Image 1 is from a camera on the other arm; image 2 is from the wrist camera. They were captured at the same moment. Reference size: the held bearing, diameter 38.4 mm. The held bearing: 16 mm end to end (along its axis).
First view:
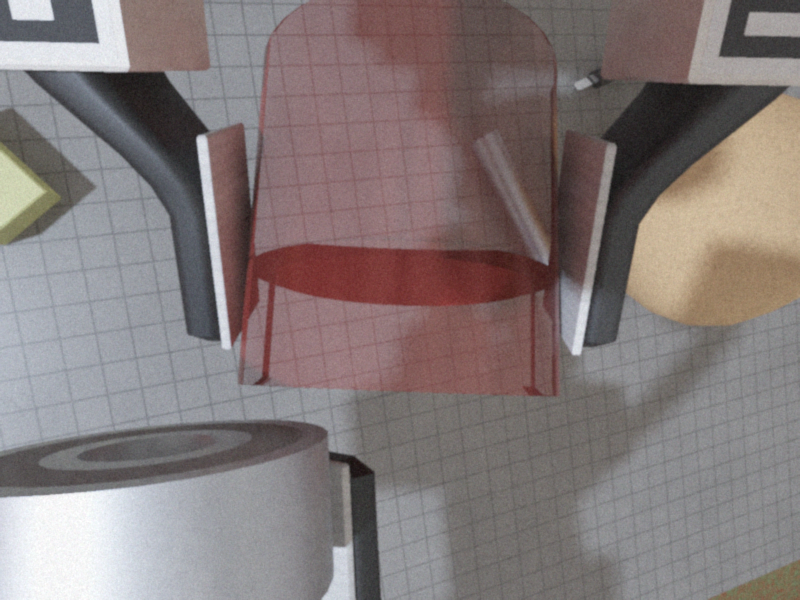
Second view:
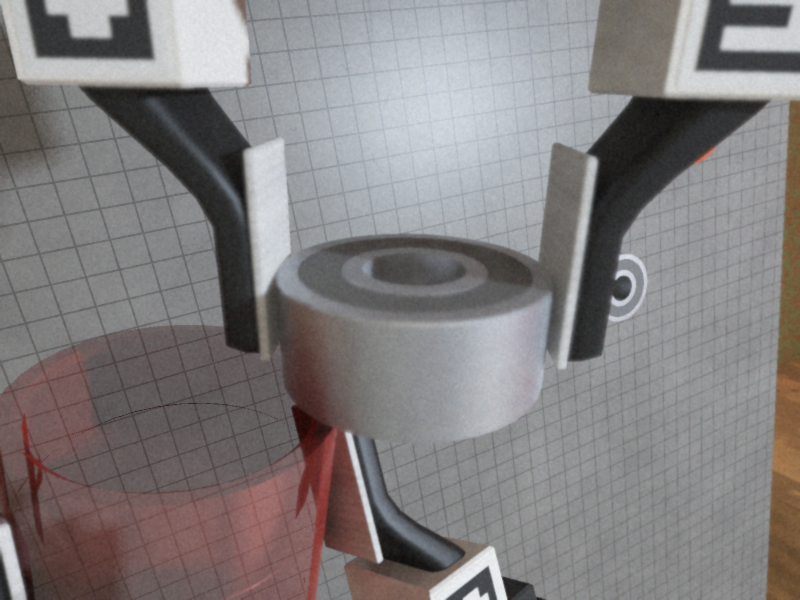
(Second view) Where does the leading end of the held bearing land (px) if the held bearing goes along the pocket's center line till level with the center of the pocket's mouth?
(404, 404)
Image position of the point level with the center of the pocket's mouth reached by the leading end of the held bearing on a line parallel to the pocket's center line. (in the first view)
(159, 382)
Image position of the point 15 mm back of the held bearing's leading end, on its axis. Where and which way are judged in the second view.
(414, 271)
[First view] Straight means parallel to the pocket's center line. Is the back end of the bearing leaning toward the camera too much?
No
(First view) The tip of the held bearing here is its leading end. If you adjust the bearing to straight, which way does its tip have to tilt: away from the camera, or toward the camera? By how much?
Away from the camera, 3.8 degrees
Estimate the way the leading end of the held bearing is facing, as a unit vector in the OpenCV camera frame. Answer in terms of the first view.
[-0.06, -1.00, 0.07]
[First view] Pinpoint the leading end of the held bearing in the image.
(153, 446)
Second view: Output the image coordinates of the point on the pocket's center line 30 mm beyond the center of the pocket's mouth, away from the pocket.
(182, 188)
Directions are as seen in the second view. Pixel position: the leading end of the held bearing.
(411, 365)
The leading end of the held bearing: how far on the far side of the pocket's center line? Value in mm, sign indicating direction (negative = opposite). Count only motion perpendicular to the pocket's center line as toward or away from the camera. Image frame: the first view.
-14.1
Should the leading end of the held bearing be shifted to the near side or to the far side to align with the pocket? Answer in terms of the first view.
far side
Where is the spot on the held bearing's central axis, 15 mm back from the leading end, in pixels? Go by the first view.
(156, 587)
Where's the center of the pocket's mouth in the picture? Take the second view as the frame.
(183, 392)
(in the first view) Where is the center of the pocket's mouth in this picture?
(398, 390)
